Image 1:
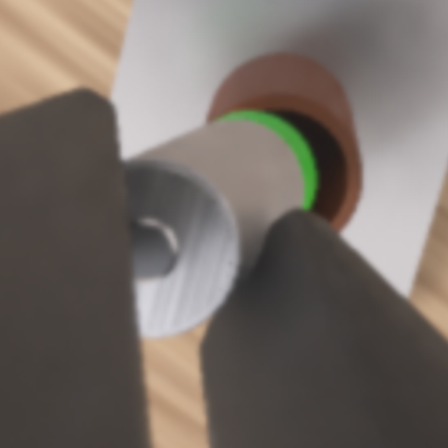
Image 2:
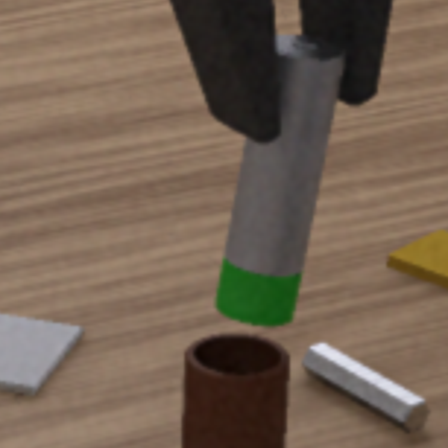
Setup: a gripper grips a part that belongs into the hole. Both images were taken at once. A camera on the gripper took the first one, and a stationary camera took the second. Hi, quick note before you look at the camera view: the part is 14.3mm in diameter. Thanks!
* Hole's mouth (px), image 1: (277, 178)
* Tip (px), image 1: (248, 178)
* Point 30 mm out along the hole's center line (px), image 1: (274, 244)
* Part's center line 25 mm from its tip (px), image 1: (206, 208)
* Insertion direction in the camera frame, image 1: [0.12, -0.27, 0.95]
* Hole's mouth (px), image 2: (237, 354)
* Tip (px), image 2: (253, 312)
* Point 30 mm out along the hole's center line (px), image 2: (244, 201)
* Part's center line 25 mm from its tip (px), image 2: (278, 181)
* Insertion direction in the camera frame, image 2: [-0.01, 0.88, 0.48]
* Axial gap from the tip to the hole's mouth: 7 mm
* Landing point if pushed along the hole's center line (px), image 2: (251, 350)
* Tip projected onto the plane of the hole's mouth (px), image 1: (250, 164)

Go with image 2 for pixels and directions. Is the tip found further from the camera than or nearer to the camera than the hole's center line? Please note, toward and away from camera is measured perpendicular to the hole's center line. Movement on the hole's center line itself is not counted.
Further

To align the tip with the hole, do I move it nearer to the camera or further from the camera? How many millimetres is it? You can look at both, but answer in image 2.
2 mm nearer

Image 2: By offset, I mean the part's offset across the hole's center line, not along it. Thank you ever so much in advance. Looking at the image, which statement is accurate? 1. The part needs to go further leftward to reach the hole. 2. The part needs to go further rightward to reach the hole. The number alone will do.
1

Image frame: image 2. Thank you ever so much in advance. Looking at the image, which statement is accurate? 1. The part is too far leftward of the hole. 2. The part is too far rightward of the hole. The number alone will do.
2

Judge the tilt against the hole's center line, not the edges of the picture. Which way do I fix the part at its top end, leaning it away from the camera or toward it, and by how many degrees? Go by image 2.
Toward the camera, 5.2°

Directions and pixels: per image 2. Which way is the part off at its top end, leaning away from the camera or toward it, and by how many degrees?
Away from the camera, 5.2°

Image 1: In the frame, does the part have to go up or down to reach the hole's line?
It has to go down in the frame.
